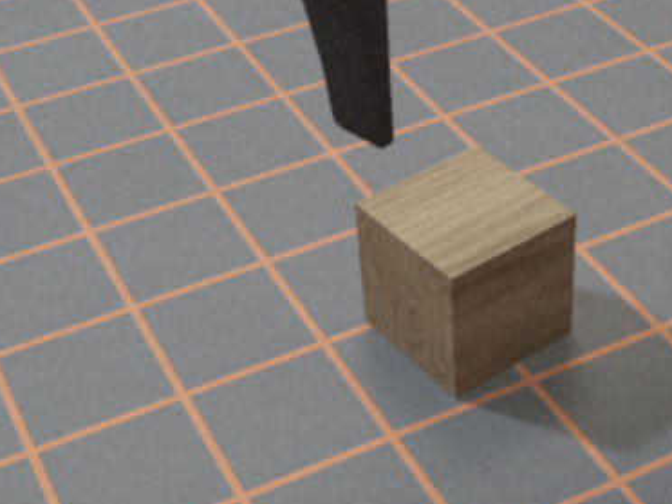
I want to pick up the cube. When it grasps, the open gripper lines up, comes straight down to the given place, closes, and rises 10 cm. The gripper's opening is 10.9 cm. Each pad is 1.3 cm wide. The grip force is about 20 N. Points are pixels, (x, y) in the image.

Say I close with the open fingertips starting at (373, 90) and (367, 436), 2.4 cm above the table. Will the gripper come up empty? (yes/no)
yes
